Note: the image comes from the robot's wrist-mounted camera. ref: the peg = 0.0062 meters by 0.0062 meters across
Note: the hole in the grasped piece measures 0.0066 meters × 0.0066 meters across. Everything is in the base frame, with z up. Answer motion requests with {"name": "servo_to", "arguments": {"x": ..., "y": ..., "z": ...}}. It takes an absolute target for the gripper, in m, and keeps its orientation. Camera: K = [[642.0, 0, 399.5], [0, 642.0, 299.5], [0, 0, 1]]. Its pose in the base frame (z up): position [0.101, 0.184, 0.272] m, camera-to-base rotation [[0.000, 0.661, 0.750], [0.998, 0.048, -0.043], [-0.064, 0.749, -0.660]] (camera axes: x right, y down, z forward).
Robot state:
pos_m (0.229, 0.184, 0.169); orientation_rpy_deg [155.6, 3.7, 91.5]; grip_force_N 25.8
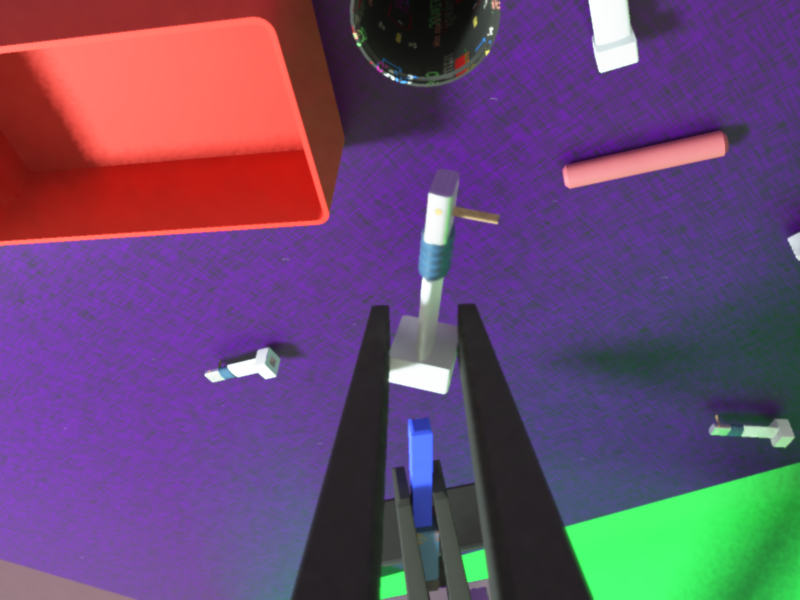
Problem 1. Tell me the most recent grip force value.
25.8 N
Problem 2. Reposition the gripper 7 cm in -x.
{"name": "servo_to", "arguments": {"x": 0.159, "y": 0.184, "z": 0.169}}
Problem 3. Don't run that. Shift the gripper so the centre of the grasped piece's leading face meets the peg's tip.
{"name": "servo_to", "arguments": {"x": 0.258, "y": 0.184, "z": 0.169}}
